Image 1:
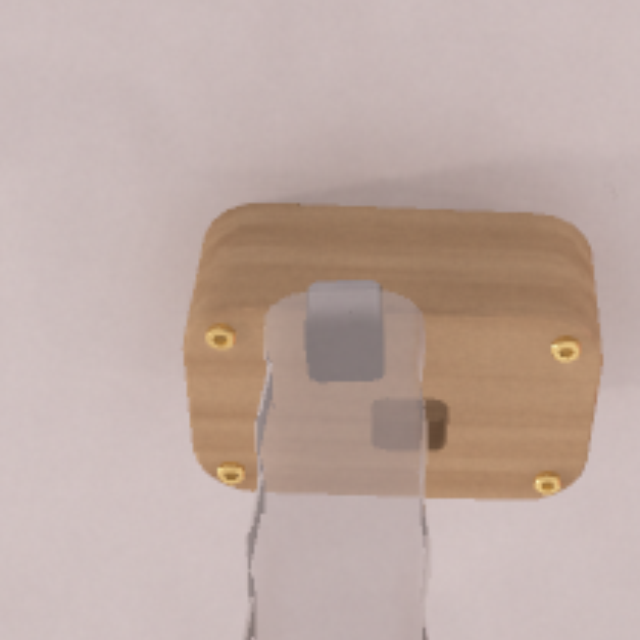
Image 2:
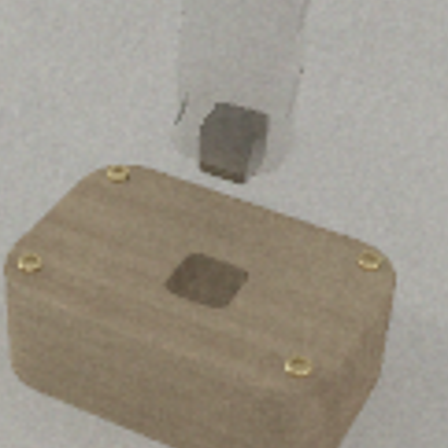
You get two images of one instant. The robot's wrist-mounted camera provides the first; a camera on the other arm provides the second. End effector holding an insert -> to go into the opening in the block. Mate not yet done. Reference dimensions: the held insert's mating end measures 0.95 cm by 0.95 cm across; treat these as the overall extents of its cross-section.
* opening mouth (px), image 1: x=409, y=425
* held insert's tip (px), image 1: x=346, y=305
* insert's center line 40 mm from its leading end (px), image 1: x=338, y=573
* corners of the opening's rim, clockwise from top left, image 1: x=371, y=397, x=449, y=399, x=446, y=451, x=370, y=449
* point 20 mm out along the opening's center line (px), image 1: x=405, y=539
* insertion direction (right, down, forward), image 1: [-0.01, -0.65, 0.76]
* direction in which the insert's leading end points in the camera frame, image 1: [-0.04, -0.69, 0.72]
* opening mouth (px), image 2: x=206, y=280
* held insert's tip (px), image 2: x=231, y=163
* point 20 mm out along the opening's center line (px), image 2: x=212, y=178
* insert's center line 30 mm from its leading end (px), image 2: x=243, y=16
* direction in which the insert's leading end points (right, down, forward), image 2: [-0.05, 0.75, 0.66]
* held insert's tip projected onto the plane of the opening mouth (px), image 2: x=230, y=178
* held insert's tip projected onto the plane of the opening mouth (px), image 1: x=347, y=288
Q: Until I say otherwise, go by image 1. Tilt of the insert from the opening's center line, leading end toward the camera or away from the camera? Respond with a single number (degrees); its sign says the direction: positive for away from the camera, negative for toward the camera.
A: -2.8
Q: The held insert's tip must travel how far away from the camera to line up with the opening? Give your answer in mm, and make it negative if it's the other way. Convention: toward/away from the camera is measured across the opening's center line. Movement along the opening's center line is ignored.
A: +26
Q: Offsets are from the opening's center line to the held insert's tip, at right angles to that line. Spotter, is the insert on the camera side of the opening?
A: Yes
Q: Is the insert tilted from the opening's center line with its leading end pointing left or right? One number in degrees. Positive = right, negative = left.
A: -2.2
